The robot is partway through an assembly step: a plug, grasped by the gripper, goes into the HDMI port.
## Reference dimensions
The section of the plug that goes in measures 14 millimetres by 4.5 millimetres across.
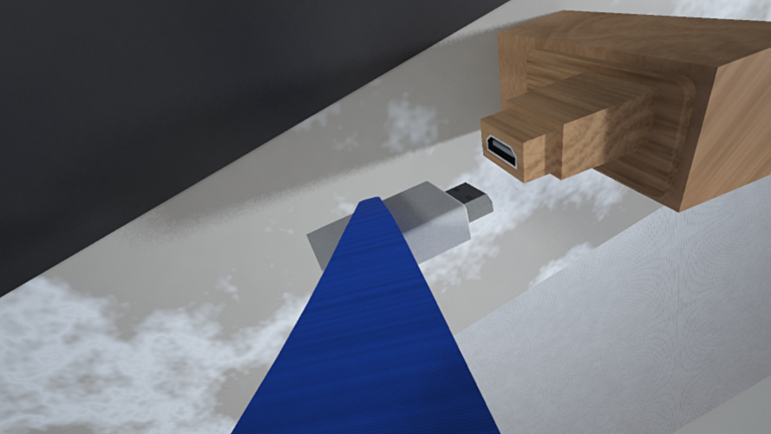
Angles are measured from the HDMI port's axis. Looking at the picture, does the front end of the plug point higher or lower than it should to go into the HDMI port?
higher
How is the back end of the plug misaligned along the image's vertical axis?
Tilted down
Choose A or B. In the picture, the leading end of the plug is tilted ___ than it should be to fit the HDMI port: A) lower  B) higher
B
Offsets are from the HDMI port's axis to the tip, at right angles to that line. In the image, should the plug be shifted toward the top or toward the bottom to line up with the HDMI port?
Toward the top
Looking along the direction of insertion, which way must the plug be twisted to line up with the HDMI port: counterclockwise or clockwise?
clockwise
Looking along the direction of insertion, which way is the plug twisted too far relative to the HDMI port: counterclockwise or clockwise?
counterclockwise
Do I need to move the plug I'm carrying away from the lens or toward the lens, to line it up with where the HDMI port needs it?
I need to move it away from the lens.
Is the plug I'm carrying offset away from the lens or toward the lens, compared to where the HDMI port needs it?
It's offset toward the lens.
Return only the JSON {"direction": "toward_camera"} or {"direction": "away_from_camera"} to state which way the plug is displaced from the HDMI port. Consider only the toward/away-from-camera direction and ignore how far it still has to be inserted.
{"direction": "toward_camera"}
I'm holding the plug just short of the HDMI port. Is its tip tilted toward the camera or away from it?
Away from the camera.
